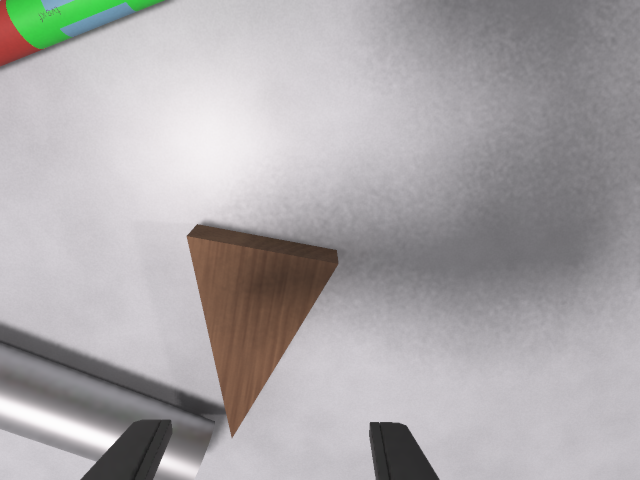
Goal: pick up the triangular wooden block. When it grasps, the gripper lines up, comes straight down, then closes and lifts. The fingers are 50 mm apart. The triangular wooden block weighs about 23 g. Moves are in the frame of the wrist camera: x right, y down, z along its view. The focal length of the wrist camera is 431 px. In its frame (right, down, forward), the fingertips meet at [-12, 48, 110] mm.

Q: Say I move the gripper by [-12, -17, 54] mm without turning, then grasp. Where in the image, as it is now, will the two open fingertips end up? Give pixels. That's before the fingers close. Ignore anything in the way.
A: [189, 318] and [321, 320]

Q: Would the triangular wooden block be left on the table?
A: Yes

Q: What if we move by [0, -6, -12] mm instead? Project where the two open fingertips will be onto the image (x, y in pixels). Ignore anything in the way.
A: [154, 422] and [375, 424]

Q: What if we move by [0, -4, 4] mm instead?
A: [177, 405] and [367, 407]
